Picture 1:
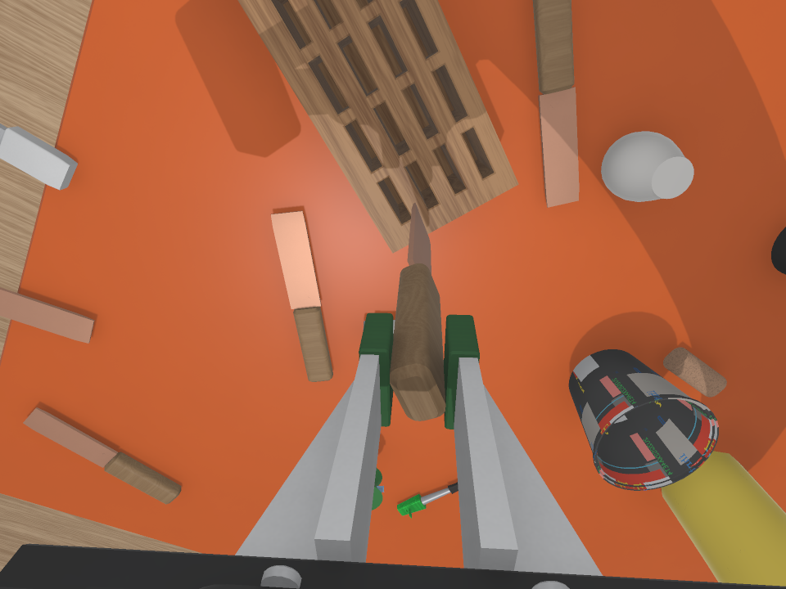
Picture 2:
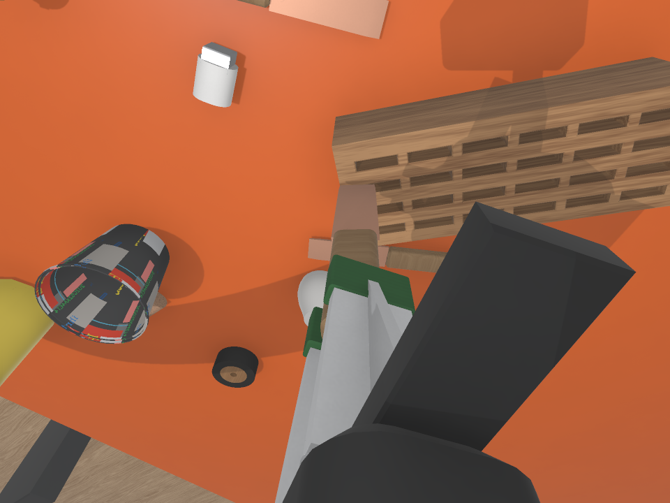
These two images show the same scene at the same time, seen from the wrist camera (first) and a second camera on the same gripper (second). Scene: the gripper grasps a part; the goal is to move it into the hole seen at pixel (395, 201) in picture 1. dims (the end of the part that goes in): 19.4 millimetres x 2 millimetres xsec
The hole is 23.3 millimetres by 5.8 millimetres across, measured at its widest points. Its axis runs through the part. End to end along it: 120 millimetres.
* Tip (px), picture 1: (421, 221)
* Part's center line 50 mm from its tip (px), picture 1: (420, 267)
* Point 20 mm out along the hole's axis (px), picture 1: (397, 212)
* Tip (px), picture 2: (357, 185)
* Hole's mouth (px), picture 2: (376, 163)
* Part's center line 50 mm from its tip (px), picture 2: (355, 224)
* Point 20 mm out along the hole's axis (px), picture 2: (378, 179)
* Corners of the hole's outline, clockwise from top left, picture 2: (355, 162), (397, 155), (398, 165), (356, 172)
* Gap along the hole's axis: 9.1 mm
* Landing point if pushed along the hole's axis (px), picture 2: (357, 178)
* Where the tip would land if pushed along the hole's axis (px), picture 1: (419, 215)
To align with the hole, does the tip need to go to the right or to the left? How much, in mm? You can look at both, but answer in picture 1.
Left, 9.6 mm
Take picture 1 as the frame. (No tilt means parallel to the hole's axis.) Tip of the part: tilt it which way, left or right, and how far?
6.6° to the left
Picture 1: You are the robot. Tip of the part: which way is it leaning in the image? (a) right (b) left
a
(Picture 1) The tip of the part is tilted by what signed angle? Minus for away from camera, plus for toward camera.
+1.5°
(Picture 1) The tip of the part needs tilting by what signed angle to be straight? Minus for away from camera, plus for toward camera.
-1.5°
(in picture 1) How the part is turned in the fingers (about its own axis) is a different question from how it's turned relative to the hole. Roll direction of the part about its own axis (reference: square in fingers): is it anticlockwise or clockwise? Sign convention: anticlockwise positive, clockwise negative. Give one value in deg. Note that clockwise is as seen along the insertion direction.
21.5
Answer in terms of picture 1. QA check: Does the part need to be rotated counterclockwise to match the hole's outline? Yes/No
Yes
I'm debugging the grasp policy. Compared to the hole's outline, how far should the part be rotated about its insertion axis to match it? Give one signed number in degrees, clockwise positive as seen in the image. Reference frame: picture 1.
-7.6°
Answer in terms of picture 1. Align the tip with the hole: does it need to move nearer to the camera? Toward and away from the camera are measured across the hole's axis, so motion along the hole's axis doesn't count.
Yes
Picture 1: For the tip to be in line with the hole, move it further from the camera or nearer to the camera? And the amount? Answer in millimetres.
Nearer, 10.0 mm
